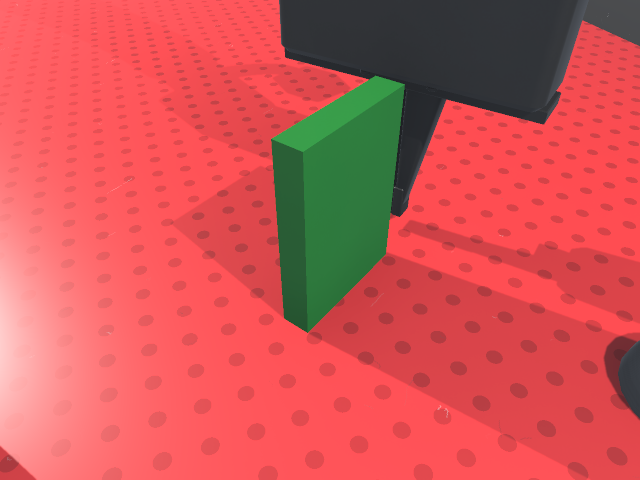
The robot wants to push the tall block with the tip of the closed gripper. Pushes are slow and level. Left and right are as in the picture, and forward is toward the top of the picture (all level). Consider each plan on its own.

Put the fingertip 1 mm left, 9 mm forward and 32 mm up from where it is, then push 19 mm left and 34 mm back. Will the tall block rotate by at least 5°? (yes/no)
no

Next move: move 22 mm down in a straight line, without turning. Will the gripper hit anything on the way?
Yes.
